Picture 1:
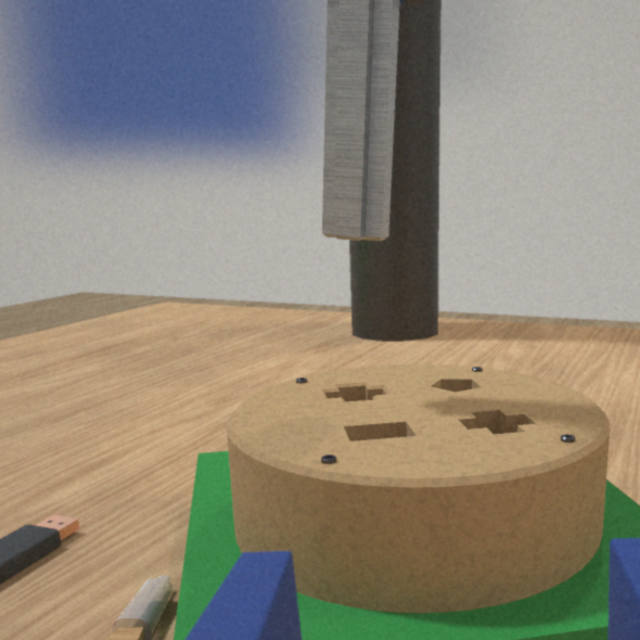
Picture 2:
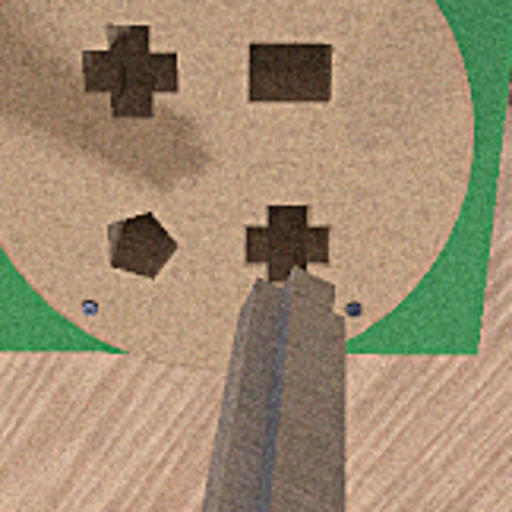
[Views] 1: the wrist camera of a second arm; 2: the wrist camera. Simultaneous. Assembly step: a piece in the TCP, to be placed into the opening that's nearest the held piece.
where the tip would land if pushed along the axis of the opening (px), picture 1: (359, 399)
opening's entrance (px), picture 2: (287, 246)
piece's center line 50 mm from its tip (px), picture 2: (279, 454)

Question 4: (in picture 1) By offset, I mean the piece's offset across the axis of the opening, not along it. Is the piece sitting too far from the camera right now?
No
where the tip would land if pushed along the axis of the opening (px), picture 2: (288, 210)
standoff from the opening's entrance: 54.1 mm
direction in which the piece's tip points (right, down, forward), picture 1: [-0.05, 0.96, 0.27]
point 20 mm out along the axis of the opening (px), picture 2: (288, 281)
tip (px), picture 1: (355, 238)
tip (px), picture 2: (292, 312)

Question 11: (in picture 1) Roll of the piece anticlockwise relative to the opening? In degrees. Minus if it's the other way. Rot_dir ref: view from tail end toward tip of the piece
-25
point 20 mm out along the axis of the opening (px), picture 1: (354, 336)
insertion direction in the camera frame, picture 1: [0.01, 0.96, 0.28]

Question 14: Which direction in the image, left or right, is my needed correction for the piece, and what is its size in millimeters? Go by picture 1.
Left, 1.2 mm

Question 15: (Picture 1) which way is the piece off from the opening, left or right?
right
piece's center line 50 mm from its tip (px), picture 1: (361, 71)
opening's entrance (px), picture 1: (355, 391)

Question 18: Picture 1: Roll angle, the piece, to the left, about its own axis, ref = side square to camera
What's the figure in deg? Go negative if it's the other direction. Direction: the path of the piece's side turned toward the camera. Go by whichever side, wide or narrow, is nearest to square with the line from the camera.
16
